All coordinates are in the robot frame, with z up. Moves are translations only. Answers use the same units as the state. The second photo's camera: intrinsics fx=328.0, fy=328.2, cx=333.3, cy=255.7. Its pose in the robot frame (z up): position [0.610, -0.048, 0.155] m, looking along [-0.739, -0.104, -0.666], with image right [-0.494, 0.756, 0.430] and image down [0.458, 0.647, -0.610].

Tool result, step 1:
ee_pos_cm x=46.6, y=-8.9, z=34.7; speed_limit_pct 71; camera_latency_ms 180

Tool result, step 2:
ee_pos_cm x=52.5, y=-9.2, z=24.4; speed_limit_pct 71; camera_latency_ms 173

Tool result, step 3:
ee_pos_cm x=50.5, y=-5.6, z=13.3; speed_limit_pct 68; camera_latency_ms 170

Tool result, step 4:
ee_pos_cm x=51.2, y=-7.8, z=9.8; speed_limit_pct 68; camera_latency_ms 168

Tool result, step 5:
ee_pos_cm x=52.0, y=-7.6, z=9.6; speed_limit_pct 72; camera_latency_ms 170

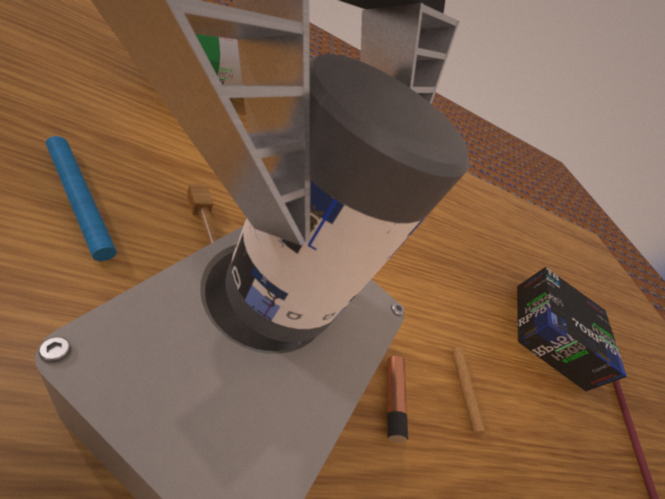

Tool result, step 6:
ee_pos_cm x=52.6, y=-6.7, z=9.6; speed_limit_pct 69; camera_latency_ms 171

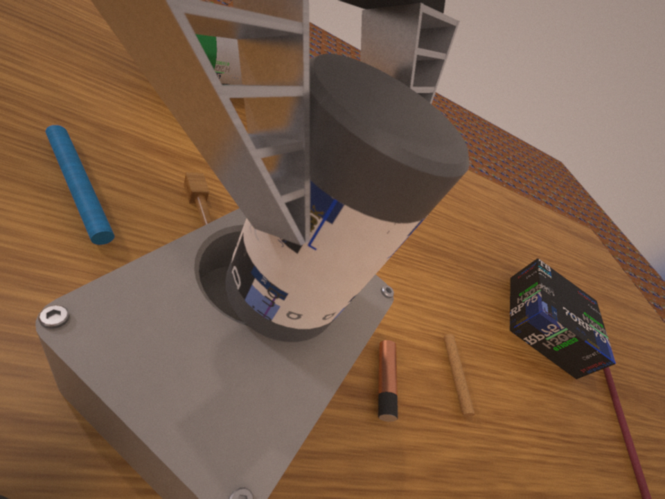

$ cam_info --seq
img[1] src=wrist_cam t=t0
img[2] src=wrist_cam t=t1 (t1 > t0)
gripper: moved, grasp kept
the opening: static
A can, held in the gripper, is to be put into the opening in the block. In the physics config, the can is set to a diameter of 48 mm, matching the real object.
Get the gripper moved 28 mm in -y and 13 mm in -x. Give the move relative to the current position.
x=-1.3, y=-2.8, z=0.0
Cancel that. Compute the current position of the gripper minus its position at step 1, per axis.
x=6.0, y=2.2, z=-25.1
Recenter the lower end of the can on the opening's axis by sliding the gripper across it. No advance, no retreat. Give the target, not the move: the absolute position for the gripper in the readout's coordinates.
x=52.5, y=-8.0, z=9.6
